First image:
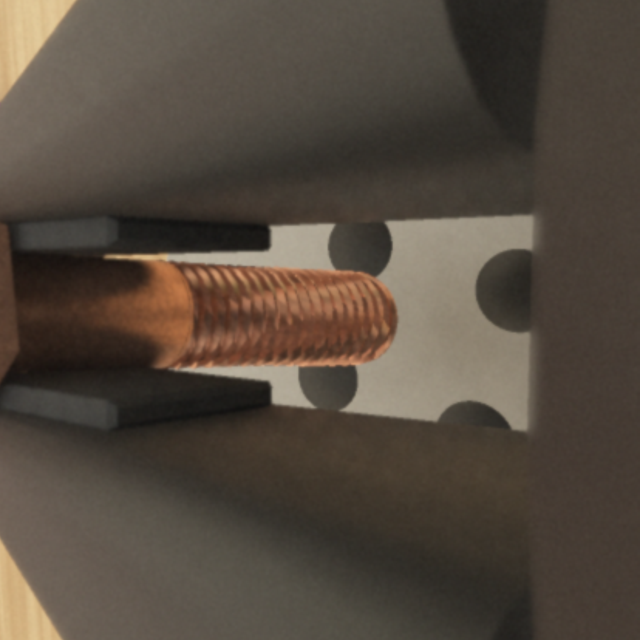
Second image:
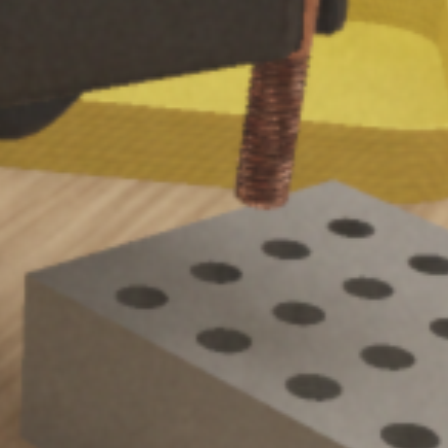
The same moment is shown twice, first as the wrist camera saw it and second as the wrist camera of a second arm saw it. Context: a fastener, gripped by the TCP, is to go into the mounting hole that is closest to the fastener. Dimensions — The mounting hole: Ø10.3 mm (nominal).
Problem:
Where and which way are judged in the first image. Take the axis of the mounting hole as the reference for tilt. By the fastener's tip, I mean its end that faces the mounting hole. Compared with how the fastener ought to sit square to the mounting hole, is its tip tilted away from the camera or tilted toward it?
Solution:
Toward it
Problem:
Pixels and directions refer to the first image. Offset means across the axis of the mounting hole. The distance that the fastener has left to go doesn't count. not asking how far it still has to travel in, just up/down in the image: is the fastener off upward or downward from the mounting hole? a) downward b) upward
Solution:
a
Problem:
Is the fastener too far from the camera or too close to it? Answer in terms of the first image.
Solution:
Too far from the camera, by 3.4 mm.
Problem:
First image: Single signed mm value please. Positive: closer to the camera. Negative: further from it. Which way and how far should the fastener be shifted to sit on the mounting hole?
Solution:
3.4
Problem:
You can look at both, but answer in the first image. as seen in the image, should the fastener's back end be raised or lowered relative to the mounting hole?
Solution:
it should be lowered.
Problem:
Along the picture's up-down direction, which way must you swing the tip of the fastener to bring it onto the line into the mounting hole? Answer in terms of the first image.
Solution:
Upward
